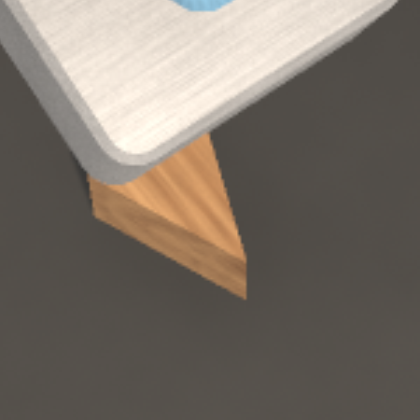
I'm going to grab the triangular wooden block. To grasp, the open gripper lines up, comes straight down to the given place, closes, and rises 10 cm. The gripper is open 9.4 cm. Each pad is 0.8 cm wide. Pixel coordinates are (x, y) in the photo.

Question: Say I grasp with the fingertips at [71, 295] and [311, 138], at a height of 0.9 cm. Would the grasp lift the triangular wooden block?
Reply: Yes
